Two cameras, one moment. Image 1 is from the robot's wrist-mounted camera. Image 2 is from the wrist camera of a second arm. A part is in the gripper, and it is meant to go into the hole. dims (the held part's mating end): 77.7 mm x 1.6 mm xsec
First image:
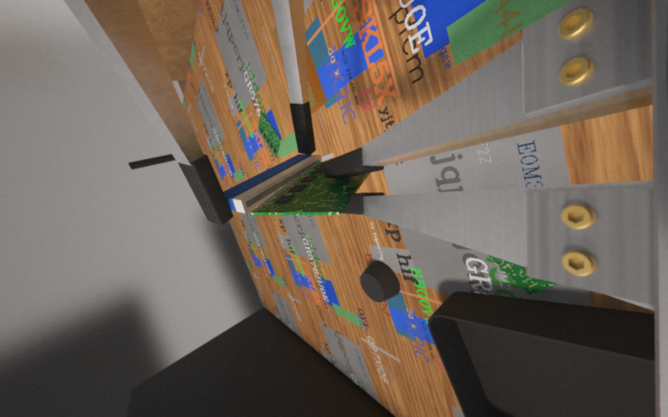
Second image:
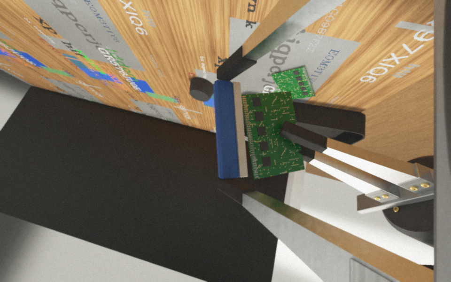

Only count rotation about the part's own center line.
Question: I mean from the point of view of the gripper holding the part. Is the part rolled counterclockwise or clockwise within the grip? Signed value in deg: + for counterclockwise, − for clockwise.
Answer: 27.1

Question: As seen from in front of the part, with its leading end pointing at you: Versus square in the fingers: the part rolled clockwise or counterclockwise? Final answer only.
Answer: clockwise

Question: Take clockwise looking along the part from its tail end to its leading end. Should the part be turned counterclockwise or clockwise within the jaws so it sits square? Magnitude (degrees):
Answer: clockwise, 27.1 degrees

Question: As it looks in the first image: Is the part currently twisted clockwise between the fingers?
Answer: no
